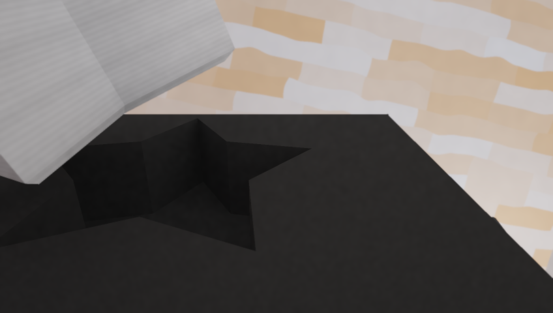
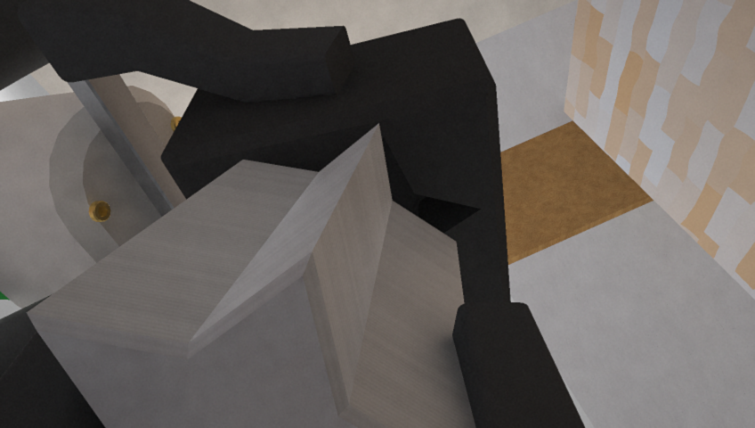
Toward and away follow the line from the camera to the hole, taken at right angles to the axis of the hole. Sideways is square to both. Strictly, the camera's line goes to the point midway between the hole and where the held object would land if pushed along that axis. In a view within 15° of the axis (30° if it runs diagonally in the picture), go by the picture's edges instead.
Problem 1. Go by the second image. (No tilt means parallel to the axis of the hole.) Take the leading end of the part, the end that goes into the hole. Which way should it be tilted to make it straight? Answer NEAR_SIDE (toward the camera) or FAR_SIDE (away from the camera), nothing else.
NEAR_SIDE
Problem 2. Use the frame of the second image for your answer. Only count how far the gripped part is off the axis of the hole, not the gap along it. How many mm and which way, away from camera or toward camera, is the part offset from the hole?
7.5 mm toward the camera.
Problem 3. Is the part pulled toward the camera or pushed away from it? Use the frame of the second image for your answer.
pulled
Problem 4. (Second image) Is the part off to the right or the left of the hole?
It's off to the left.
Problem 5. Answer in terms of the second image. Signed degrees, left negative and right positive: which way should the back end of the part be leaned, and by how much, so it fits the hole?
+8.0°
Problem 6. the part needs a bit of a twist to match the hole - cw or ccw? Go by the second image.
ccw
